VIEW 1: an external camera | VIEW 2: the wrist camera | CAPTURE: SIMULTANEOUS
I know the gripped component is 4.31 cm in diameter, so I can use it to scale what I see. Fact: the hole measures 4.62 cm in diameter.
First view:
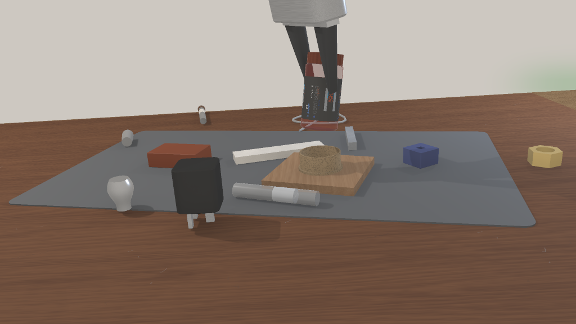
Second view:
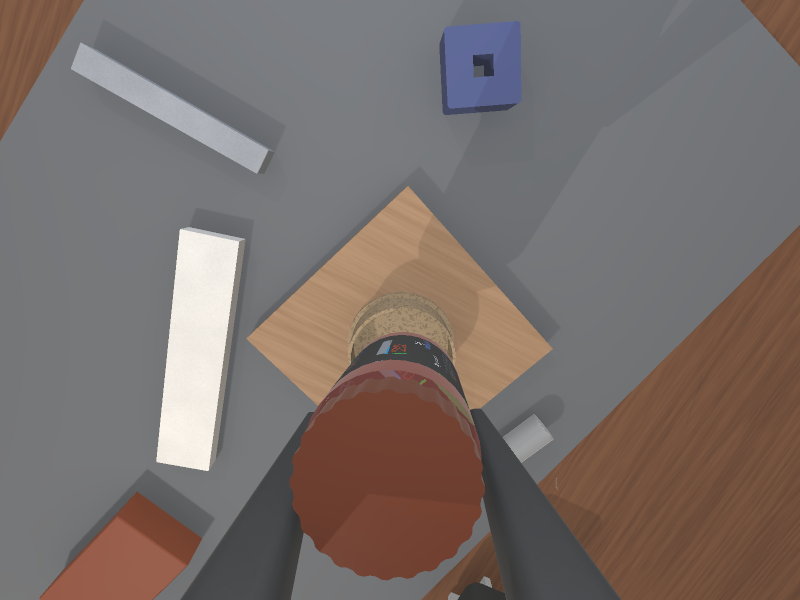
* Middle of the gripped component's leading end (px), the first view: [318, 128]
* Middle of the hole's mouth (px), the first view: [319, 151]
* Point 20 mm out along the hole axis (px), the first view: [319, 135]
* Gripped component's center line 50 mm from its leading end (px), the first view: [322, 85]
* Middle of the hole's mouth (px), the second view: [401, 359]
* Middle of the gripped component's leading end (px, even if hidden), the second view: [403, 385]
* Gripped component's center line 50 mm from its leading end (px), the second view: [396, 428]
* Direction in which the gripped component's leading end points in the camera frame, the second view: [0.05, -0.06, 1.00]
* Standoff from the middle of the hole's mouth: 27.8 mm
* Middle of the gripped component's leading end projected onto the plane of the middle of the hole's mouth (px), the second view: [401, 359]
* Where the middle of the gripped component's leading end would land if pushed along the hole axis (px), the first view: [319, 151]

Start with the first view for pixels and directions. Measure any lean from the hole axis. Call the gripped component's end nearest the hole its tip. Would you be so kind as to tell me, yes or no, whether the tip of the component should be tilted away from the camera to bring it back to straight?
Yes

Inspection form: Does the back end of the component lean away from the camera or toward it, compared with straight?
The back end leans 9° away from the camera.

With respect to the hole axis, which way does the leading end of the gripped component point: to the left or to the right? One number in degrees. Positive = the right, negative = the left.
-7

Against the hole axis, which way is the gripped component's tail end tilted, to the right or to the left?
Right

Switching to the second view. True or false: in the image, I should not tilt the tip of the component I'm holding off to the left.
False

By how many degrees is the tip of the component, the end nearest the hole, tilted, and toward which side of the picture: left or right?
3° to the right

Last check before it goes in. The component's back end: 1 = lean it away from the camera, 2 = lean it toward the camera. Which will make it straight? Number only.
1
